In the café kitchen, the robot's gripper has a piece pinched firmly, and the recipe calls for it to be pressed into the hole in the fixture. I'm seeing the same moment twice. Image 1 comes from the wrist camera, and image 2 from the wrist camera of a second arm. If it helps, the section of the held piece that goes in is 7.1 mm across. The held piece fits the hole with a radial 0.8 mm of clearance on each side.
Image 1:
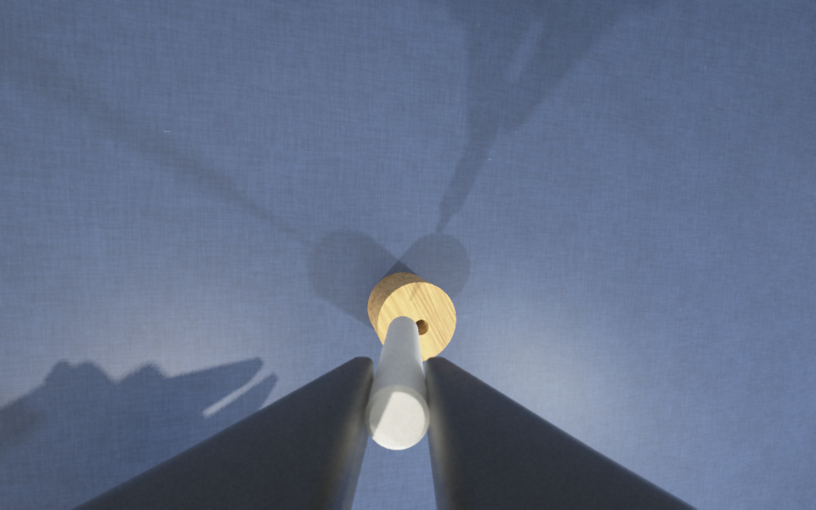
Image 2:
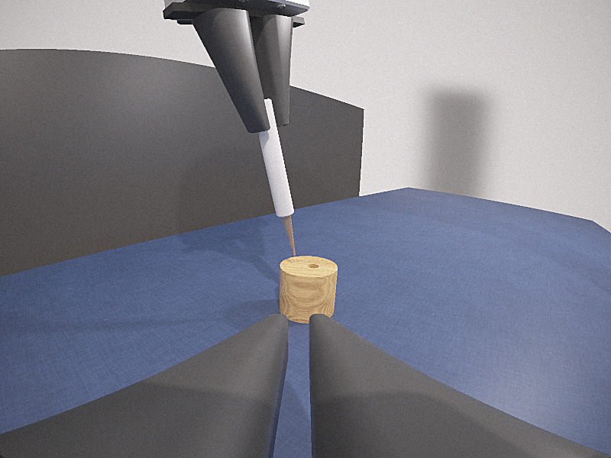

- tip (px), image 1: (403, 316)
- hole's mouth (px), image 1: (420, 327)
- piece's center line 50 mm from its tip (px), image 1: (402, 341)
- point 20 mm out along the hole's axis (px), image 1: (432, 339)
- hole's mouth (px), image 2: (313, 266)
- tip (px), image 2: (294, 255)
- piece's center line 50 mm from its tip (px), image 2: (280, 190)
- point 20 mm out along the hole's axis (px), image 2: (314, 240)
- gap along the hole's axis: 9.6 mm
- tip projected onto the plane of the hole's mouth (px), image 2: (294, 267)
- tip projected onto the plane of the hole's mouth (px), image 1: (399, 312)

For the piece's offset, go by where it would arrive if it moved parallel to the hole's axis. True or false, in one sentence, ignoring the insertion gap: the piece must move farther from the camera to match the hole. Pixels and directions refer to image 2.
True, it must move farther from the camera.

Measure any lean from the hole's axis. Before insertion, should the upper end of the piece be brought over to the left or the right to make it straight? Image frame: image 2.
right

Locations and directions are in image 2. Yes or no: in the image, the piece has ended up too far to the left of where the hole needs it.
Yes

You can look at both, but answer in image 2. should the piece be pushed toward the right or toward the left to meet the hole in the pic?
toward the right

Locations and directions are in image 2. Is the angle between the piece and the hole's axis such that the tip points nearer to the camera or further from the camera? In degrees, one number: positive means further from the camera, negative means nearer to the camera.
9

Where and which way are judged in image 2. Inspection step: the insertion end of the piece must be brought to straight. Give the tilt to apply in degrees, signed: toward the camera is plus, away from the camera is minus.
9°

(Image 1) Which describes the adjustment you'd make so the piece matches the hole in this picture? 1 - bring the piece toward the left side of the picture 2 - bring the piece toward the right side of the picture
2

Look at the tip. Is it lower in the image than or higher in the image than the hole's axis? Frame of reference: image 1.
higher

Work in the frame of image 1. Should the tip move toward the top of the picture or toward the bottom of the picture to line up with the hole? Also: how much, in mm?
down, 9.2 mm
